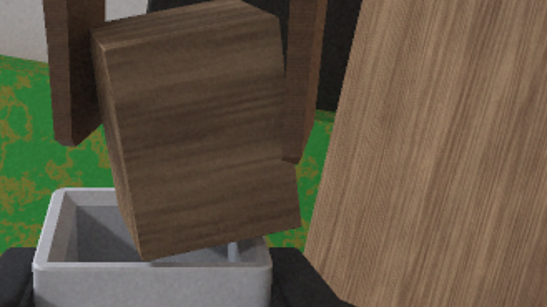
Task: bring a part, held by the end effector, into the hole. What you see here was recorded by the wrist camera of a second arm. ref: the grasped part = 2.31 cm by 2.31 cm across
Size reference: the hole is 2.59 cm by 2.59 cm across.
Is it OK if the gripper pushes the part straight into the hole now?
Not yet. Swing the part's rear end 9 degrees right, pivoting on its leading end. Twist it 10 degrees clockwise, as seen from its rear end. Move the part 8 mm left and 4 mm farther from the camera. Then guide it straight in.
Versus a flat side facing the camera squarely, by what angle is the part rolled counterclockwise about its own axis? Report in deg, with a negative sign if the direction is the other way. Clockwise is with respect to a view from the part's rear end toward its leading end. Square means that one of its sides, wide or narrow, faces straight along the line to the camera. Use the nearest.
+10
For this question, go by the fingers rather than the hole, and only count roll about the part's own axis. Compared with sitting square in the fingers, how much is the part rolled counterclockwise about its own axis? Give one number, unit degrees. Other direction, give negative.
+25
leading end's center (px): (204, 218)
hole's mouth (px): (152, 223)
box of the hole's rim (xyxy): [62, 194, 242, 256]
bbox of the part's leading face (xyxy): [118, 180, 301, 262]
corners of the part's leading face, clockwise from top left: (118, 210), (256, 180), (301, 227), (142, 262)
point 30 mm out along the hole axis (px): (152, 29)
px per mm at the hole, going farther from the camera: 2.4
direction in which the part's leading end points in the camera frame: [0.16, 0.91, 0.38]
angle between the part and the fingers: 9 degrees
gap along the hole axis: 2 mm
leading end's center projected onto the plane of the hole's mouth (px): (204, 232)
